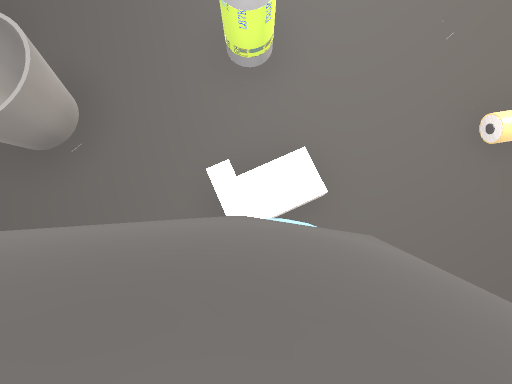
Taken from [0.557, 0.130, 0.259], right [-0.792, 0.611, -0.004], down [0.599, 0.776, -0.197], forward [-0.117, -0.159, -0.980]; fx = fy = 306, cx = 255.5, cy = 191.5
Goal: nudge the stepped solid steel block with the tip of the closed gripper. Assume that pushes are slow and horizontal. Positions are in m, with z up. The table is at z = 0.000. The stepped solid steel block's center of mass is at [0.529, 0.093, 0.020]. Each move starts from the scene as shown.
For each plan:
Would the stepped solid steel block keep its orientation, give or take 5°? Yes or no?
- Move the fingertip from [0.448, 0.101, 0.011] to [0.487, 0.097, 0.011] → Yes
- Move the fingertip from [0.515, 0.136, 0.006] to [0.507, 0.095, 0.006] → No
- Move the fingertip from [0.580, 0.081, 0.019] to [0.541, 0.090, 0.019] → Yes
